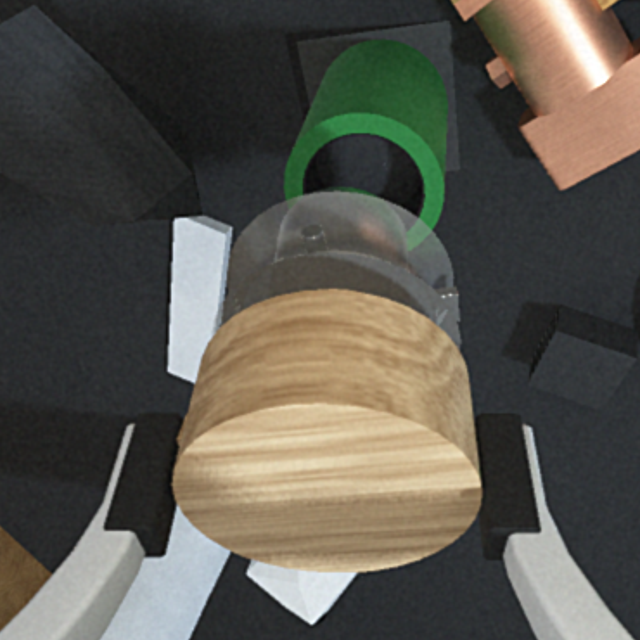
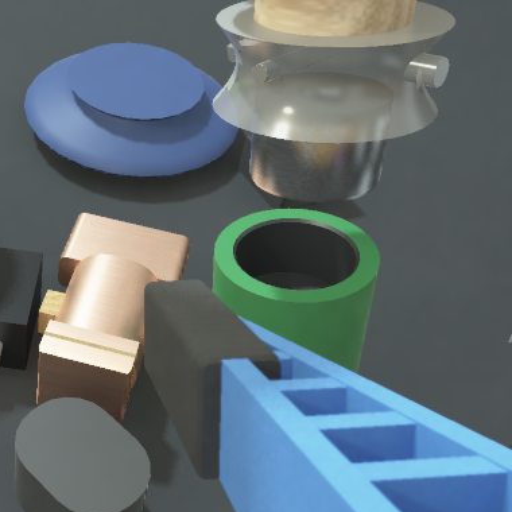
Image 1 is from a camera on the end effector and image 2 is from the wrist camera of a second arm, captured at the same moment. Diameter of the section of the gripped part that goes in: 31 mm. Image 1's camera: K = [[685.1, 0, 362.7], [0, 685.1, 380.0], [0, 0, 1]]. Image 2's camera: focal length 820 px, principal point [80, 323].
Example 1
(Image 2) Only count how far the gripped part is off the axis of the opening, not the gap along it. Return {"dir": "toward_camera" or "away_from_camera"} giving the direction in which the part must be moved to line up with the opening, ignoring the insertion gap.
{"dir": "away_from_camera"}
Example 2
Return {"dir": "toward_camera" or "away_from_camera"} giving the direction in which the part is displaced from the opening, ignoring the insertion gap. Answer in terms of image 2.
{"dir": "toward_camera"}
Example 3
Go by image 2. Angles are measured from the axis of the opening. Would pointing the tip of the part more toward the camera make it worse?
Yes
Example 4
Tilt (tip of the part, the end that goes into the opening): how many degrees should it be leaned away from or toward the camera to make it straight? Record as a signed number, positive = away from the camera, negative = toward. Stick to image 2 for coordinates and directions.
7.4°
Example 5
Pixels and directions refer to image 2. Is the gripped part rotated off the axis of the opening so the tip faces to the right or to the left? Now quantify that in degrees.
0.5° right
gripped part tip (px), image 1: [343, 240]
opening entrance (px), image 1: [363, 193]
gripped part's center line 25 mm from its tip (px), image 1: [339, 310]
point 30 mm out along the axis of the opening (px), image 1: [349, 254]
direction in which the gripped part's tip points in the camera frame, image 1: [0.02, -0.74, 0.67]
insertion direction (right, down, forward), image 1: [0.11, -0.67, 0.73]
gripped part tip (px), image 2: [313, 177]
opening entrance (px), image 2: [295, 252]
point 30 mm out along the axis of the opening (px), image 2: [307, 150]
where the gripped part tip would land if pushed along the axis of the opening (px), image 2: [303, 255]
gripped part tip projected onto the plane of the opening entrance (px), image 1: [354, 194]
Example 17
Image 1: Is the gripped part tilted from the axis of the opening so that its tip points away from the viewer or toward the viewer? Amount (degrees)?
4.1° toward
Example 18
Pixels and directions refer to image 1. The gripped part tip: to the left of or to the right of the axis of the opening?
left
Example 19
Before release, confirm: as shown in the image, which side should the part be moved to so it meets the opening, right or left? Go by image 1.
Right
